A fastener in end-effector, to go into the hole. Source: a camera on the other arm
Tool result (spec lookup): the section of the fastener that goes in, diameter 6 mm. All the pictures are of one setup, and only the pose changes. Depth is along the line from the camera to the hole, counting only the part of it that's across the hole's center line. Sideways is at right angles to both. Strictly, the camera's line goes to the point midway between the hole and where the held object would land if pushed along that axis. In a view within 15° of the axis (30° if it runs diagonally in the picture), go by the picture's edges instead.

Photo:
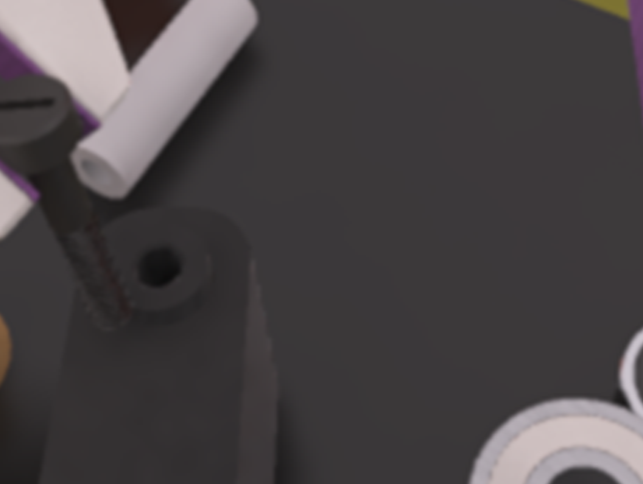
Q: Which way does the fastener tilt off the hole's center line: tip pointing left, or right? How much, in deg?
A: 1° right
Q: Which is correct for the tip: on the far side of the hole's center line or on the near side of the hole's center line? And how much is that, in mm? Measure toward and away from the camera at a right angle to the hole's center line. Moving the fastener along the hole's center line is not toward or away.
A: 5.0 mm to the near side
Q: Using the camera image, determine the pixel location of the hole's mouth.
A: (158, 265)
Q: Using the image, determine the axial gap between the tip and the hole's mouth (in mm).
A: 0.4

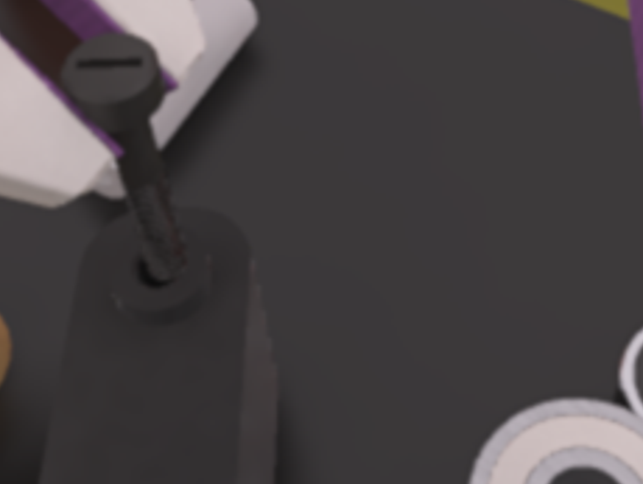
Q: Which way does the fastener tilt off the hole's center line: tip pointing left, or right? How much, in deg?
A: 0°
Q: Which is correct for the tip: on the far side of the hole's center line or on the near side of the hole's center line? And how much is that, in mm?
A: 1.4 mm to the near side
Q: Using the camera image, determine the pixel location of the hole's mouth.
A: (158, 265)
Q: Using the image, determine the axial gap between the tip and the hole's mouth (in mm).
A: 1.8

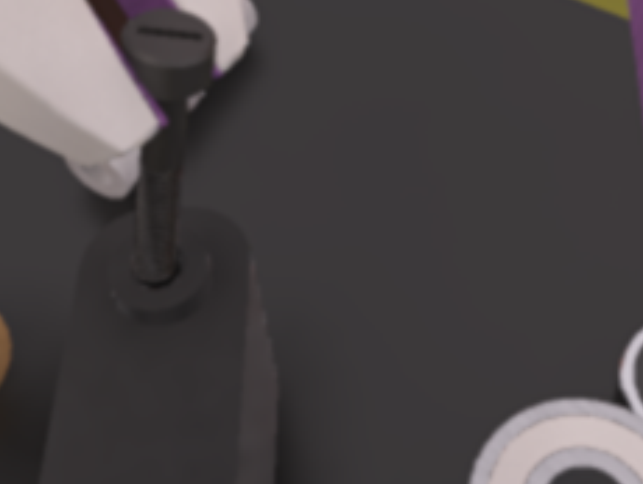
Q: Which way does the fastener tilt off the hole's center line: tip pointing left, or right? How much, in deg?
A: 14° left
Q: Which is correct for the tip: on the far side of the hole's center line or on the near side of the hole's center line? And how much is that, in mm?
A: 1.9 mm to the near side
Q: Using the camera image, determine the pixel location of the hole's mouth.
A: (158, 265)
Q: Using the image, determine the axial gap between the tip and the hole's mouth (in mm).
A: 2.8

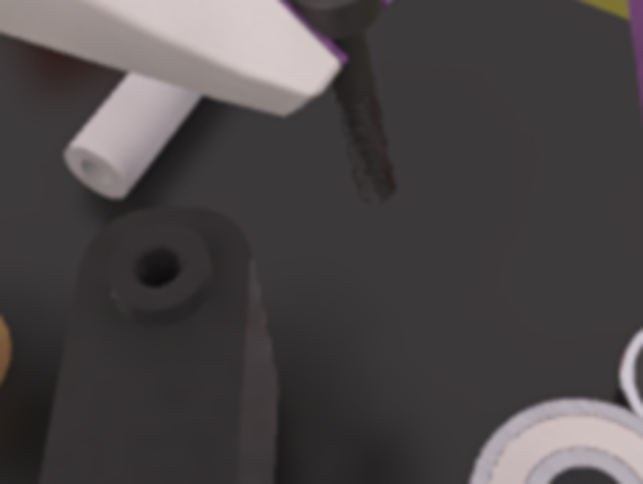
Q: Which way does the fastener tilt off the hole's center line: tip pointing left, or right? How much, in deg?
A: 5° right
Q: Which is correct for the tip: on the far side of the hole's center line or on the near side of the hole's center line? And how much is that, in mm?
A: 4.7 mm to the far side
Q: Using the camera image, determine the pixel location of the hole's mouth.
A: (158, 265)
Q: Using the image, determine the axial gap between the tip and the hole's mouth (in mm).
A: 1.1

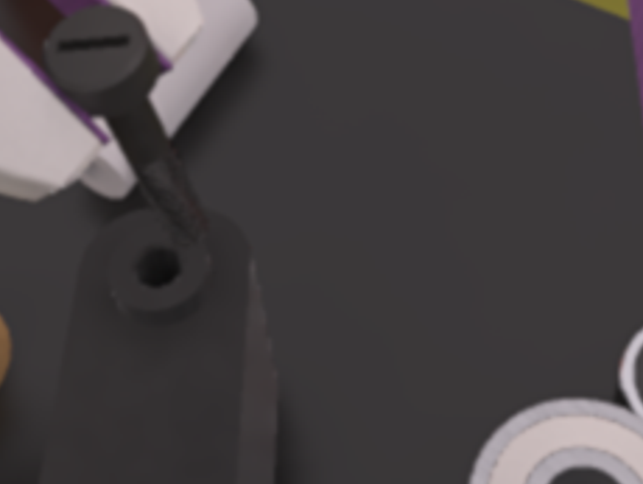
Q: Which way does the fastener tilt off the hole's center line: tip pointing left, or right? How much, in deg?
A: 6° right
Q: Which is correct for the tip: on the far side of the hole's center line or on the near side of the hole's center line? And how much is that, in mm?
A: 5.5 mm to the near side
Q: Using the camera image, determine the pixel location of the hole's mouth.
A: (158, 265)
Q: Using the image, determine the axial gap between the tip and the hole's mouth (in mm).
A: 14.0

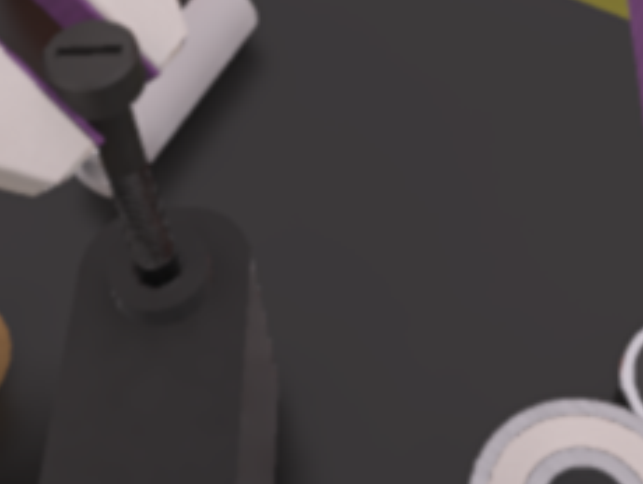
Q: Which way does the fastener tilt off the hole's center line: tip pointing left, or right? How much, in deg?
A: 0°
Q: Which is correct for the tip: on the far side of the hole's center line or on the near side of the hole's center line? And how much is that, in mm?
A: 0.0 mm
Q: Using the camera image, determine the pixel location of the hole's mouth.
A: (158, 265)
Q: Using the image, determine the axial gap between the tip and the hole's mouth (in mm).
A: 3.6
